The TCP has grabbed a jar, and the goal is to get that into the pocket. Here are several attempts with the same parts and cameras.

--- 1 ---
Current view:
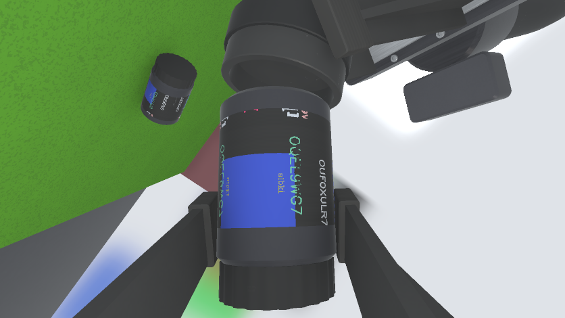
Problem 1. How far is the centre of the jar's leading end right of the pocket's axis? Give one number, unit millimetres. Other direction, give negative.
-0.6
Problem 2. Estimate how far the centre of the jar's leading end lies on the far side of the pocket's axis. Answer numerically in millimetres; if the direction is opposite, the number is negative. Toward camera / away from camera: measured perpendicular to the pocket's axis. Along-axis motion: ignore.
-6.3
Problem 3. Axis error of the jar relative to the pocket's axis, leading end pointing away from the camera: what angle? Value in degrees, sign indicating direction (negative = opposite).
2
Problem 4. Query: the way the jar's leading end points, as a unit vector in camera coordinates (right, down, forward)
[-0.03, -0.98, 0.18]

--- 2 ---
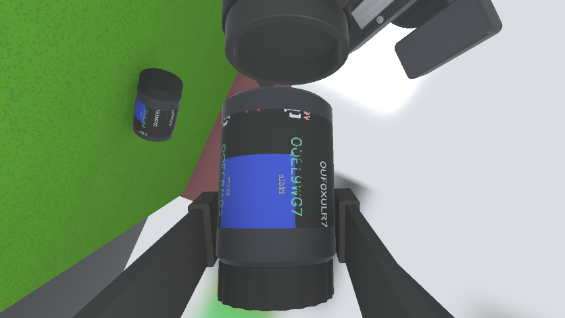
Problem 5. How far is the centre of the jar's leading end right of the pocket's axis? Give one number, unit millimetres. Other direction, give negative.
-4.3
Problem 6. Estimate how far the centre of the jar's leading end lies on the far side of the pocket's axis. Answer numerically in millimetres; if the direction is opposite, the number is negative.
-2.7
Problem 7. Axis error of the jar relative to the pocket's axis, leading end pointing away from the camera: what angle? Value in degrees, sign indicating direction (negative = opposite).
-1
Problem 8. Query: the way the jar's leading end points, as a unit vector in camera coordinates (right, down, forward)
[-0.01, -0.99, 0.17]

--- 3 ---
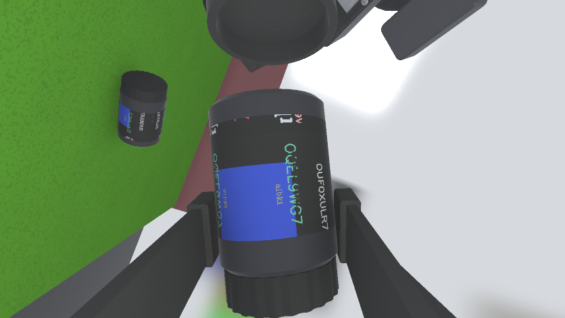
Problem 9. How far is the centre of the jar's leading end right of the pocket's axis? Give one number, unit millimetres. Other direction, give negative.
-5.3
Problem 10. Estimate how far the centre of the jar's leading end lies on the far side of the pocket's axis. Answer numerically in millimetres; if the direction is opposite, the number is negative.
-0.2
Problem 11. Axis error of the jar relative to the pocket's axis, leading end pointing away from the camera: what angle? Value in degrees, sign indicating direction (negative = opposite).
-9
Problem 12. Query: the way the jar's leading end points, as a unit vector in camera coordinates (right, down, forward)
[-0.09, -0.99, 0.04]

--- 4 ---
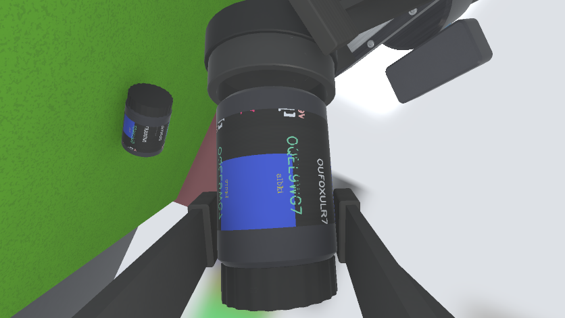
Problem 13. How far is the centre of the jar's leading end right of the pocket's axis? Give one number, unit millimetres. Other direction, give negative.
-0.3
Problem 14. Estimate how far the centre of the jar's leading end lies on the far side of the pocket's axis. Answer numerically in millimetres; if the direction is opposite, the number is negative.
-3.1
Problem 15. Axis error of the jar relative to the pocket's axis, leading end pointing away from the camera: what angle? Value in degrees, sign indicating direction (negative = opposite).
0
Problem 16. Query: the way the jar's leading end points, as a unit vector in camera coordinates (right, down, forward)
[-0.06, -0.98, 0.17]
